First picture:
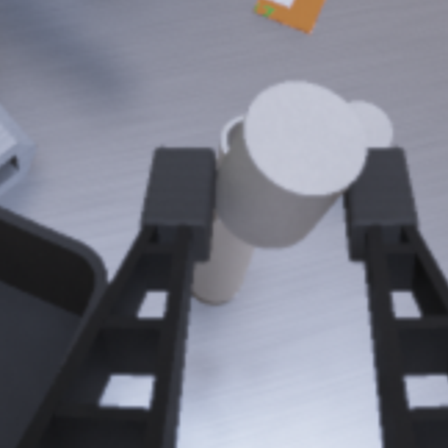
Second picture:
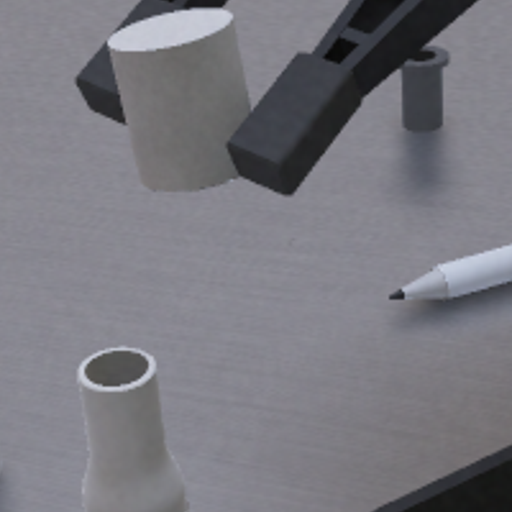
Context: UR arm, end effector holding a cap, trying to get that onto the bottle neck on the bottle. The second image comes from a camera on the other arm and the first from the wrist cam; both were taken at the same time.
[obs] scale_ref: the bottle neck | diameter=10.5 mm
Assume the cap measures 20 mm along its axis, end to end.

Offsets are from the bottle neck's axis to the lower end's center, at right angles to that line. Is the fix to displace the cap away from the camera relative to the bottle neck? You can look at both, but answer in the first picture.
Yes
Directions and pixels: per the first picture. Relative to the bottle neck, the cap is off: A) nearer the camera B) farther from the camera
A
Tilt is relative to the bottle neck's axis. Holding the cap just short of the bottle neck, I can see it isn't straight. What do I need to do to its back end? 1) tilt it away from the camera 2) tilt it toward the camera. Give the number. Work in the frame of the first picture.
2
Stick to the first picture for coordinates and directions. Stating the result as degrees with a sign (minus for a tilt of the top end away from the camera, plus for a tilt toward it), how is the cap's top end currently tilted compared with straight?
-3°
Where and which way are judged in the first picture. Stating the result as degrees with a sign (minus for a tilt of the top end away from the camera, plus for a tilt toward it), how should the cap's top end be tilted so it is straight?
+3°
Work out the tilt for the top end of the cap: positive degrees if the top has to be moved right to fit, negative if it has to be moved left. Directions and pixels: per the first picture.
-7°
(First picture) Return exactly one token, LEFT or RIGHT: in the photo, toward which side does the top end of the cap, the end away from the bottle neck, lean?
RIGHT
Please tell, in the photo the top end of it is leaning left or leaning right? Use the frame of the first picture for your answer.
right
